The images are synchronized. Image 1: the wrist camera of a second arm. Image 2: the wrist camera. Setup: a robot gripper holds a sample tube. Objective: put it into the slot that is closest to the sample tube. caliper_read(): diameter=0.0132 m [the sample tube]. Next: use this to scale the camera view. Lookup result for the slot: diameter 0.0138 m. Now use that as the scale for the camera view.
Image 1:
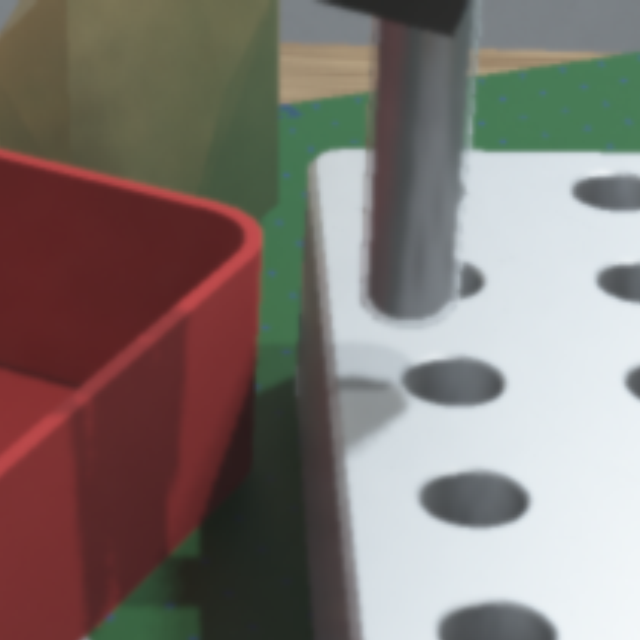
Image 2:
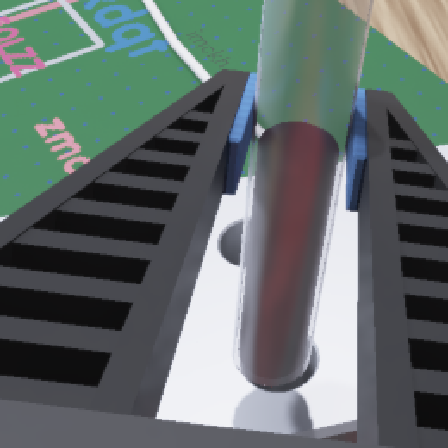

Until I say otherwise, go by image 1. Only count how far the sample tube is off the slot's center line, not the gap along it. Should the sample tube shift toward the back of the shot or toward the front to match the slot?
Toward the front

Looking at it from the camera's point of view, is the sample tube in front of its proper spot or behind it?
behind

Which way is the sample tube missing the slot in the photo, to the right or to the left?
It's missing it to the left.

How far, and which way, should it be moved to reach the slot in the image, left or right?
7 mm right

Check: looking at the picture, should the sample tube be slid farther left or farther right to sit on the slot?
Farther right

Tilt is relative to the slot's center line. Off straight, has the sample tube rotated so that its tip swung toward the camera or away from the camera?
Away from the camera

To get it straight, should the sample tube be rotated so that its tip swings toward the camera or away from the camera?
Toward the camera

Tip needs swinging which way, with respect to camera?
Toward the camera.
